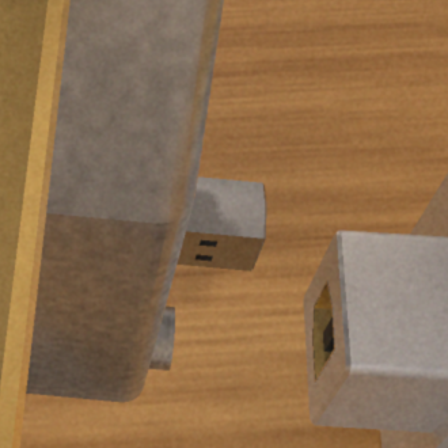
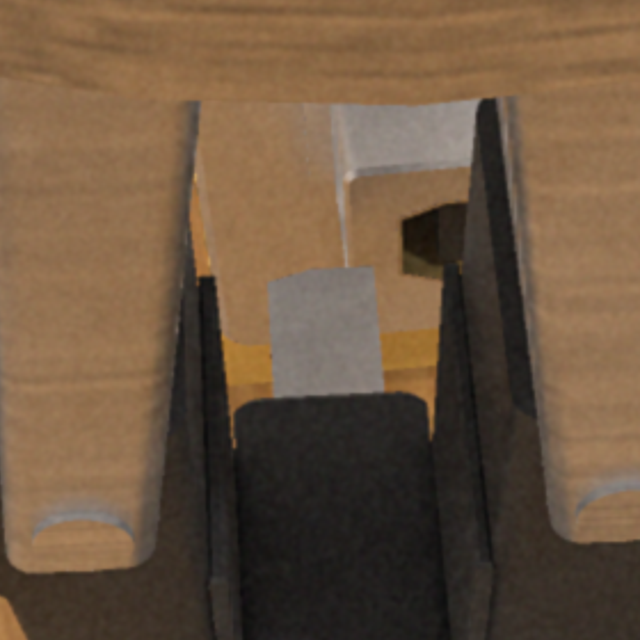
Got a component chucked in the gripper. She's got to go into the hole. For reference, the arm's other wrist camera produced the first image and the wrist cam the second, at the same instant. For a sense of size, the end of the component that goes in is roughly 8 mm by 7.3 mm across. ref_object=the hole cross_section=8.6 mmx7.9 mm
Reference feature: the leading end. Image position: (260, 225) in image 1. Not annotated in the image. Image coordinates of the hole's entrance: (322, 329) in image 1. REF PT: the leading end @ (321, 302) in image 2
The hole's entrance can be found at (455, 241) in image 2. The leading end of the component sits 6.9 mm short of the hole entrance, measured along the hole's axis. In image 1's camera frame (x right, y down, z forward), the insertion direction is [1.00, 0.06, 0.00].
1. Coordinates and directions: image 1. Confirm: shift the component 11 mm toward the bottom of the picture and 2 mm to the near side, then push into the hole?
Yes. It's already straight, so go ahead.
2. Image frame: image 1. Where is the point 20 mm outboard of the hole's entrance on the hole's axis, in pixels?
(133, 318)
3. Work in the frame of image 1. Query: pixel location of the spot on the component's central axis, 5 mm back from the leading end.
(213, 220)
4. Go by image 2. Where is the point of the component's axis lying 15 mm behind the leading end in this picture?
(333, 483)
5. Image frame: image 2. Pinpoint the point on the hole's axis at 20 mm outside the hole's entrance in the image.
(491, 469)
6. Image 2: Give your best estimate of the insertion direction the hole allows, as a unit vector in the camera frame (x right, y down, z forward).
[-0.11, -0.89, 0.45]
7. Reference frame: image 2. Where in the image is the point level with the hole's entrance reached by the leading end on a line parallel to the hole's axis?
(312, 226)
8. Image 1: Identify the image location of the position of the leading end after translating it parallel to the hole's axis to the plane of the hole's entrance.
(324, 229)
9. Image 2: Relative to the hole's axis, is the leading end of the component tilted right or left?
right
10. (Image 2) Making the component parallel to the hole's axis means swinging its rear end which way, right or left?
right
